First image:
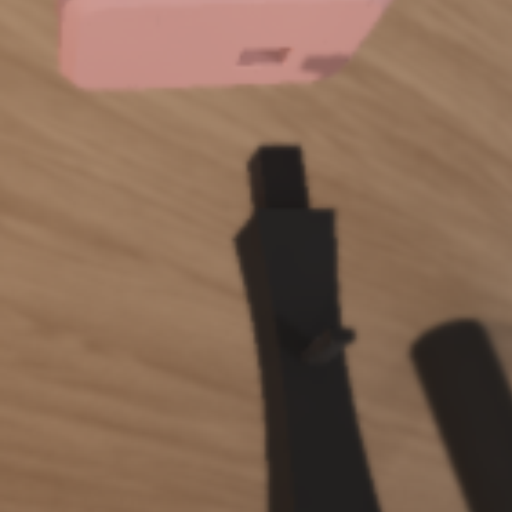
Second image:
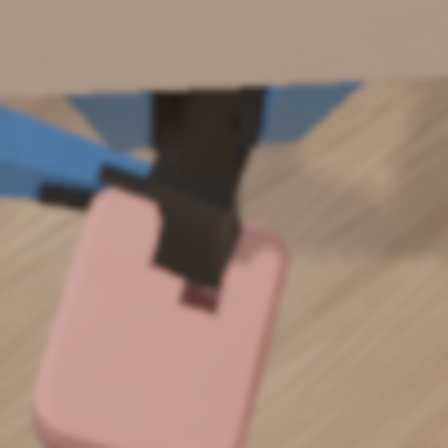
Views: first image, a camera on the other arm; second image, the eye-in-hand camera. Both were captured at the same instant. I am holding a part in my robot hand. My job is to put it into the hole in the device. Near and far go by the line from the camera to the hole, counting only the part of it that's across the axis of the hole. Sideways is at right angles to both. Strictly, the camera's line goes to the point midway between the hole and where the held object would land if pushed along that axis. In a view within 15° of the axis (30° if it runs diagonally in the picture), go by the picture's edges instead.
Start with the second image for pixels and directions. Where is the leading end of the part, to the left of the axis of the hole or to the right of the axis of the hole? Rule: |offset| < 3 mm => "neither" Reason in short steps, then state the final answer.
Tip at [195, 266], hole at [203, 290]
Gap along the axis ≈ 10.8 mm
Pushed straight in, it lands at [184, 289]
Its miss has a component of 17.1 px to the left
Scale that way ≈ 8.1 px/mm
Offset = 17.1 / 8.1 = 2.1 mm
Answer: neither
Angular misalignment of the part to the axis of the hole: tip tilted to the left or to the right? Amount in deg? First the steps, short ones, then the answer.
Tip at [195, 266]
50 mm back along its center line: [205, 92]
If it were straight, that would be at [268, 105]
The difference has a component of 62.1 px to the left
At about 11.79 px/mm, that's 62.1 / 11.79 = 5.3 mm
Its tail end leans asin(5.3 / 50) = 6° that way, so its tip points to the right
Answer: Right, 6 degrees
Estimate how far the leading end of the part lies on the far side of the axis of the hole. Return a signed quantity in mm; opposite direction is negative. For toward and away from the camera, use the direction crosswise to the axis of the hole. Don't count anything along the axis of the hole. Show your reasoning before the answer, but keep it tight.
The second image: tip at [195, 266], hole at [203, 290]
The first image: tip at [273, 153], hole at [263, 58]
Let g be the gap along the axis, d the offset away from the second image's camera, and s the offset to the right in the second image
s ≈ -2.1 mm
In the second image it looks 2.1 mm out along the axis: 0.28 g + 0.96 d + 0.02 s = 2.1
In the first image it looks 9.4 mm out along the axis: 0.94 g + 0.13 d + 0.31 s = 9.4
Solving: g = 10.8 mm, d = -0.9 mm
Answer: -0.9
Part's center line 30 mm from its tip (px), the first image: [317, 482]
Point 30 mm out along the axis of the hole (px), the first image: [298, 359]
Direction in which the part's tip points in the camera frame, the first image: [-0.10, -0.85, 0.51]
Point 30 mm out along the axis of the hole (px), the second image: [240, 216]
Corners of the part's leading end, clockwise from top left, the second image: [184, 242], [219, 255], [206, 289], [170, 276]
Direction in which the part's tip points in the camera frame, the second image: [-0.04, 0.41, 0.91]
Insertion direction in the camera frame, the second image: [-0.14, 0.38, 0.91]
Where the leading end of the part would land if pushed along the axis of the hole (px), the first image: [261, 50]
